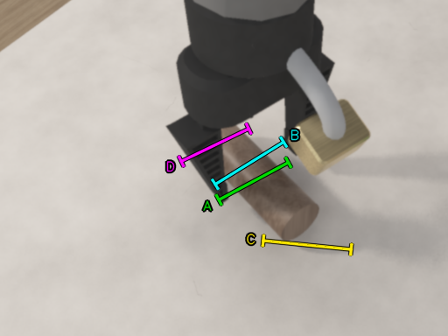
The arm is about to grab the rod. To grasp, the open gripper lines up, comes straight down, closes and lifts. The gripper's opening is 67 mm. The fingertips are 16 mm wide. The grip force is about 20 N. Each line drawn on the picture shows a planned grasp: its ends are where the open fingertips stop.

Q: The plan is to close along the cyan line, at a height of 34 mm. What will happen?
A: It slips out of the fingers as they lift.
